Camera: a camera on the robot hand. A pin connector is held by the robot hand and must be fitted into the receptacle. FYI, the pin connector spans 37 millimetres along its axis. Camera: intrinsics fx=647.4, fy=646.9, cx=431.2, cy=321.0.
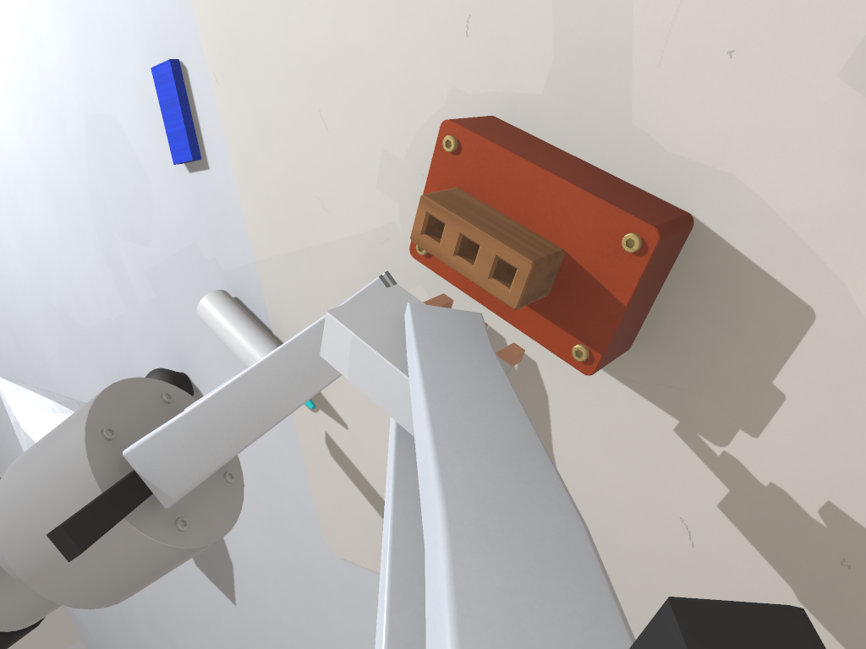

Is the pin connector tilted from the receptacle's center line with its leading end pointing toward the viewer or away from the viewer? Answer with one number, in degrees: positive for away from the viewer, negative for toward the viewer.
-1.6
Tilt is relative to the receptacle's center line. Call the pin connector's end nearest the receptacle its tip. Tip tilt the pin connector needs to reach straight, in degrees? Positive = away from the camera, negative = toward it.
+1.6°
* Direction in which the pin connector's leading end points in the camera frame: [0.67, -0.31, 0.68]
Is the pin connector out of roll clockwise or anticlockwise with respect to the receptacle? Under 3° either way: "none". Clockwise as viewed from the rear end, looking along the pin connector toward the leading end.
none
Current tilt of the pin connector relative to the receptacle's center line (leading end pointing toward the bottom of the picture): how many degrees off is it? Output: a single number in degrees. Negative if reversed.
-1.5
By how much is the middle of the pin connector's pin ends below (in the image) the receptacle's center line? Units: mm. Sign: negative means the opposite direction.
+19.2
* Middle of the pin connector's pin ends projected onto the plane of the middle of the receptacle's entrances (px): (486, 324)
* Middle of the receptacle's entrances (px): (466, 251)
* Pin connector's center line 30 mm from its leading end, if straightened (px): (399, 364)
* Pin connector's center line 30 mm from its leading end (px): (398, 368)
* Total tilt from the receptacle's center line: 2.2°
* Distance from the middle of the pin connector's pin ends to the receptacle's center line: 19.4 mm
